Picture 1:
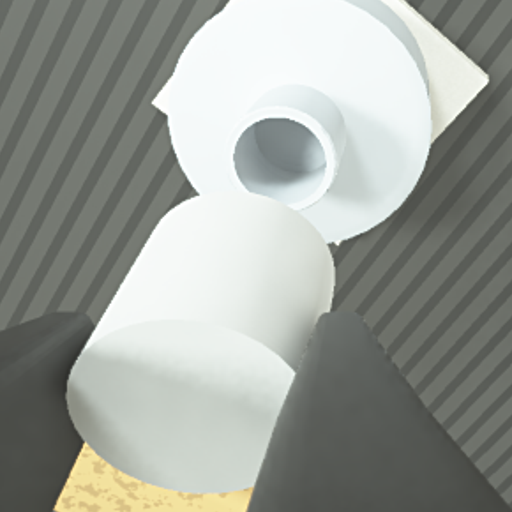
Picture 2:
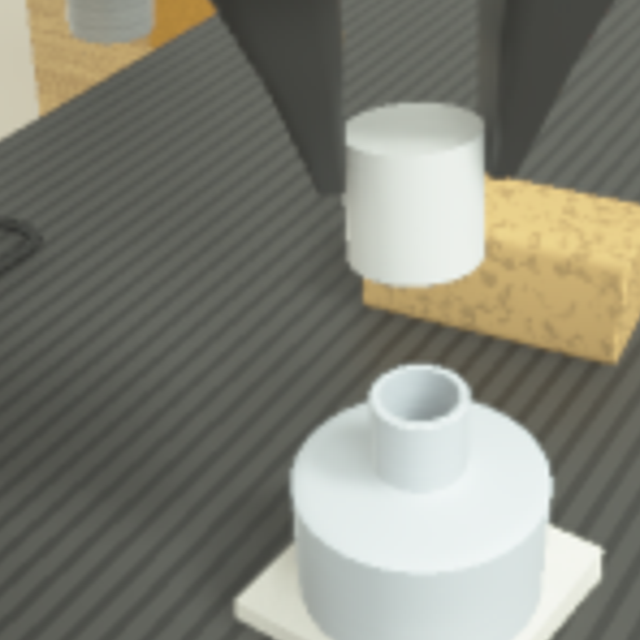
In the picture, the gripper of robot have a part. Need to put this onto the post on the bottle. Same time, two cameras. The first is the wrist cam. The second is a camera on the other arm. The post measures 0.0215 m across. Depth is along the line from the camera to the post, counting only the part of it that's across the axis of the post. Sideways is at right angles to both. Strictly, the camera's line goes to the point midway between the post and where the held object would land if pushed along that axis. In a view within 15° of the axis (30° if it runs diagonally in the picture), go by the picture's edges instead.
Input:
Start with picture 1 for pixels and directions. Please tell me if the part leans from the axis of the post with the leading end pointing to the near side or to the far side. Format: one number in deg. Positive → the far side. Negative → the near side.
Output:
-7

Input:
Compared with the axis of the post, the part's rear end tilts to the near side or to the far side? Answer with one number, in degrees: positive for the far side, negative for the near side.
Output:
7

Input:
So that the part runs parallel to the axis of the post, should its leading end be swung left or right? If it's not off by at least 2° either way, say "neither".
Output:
right

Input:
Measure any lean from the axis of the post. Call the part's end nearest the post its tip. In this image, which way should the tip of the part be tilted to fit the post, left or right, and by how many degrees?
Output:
Right, 4 degrees

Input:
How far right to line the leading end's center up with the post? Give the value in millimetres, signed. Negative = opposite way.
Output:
-3.0

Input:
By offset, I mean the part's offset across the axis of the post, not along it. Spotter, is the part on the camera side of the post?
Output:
No

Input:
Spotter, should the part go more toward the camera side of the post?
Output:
Yes

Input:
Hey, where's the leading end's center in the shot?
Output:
[242, 270]

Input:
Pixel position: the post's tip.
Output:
[279, 161]

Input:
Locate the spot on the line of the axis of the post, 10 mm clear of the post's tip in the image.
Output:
[269, 180]

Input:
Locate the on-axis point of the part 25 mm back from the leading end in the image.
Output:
[197, 396]

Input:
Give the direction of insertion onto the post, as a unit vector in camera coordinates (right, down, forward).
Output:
[-0.01, -0.34, 0.94]

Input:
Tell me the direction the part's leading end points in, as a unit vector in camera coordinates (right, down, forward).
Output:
[-0.02, -0.47, 0.88]

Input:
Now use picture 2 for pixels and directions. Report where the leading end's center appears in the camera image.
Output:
[415, 255]

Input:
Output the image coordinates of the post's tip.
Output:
[419, 395]

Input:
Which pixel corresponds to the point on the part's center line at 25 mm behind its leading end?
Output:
[412, 141]

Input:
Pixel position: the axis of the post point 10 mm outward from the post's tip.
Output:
[419, 359]

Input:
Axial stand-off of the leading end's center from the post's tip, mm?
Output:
32.6 mm

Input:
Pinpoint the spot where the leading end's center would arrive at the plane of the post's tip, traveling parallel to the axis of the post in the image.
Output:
[415, 377]

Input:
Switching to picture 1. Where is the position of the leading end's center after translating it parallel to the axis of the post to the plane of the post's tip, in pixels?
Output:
[282, 191]
